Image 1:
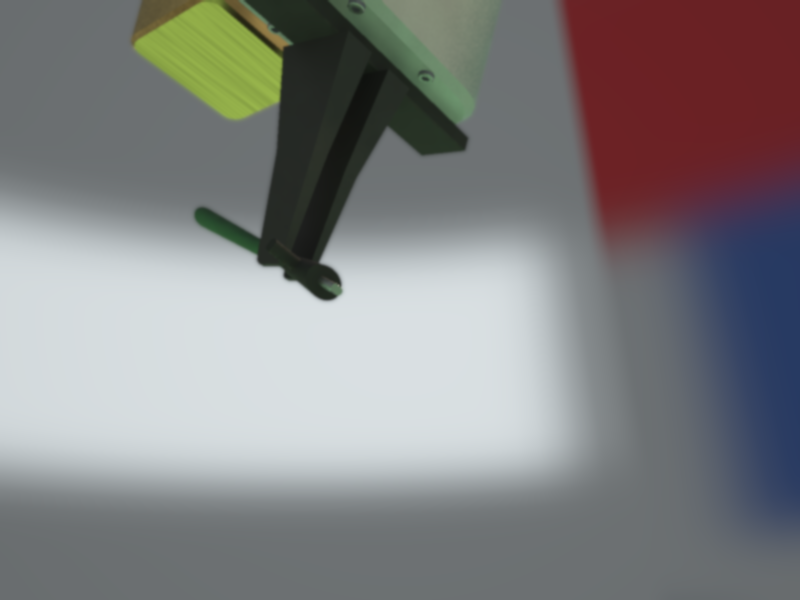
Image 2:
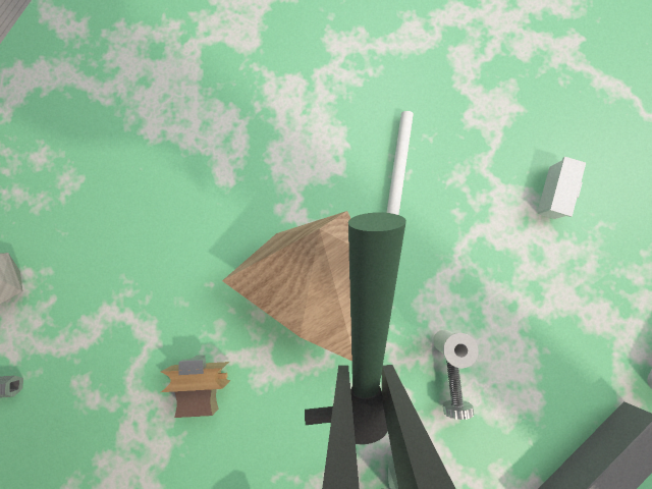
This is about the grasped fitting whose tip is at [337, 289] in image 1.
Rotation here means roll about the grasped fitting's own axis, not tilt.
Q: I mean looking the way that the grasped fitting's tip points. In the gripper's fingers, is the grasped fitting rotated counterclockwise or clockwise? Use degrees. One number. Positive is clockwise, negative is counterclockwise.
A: -6
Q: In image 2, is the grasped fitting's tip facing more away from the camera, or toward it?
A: away
